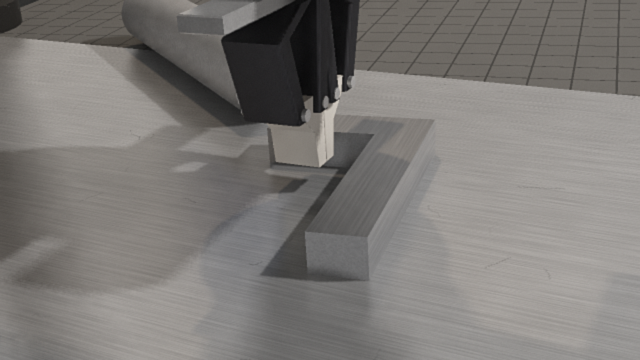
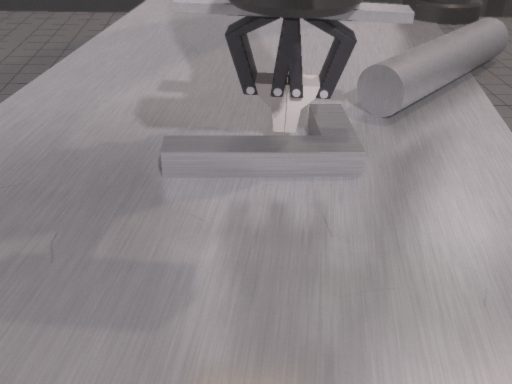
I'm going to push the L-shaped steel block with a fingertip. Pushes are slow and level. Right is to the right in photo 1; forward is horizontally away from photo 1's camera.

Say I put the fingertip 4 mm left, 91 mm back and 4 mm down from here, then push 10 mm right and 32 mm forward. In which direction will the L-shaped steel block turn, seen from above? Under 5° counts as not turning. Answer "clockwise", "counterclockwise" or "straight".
straight
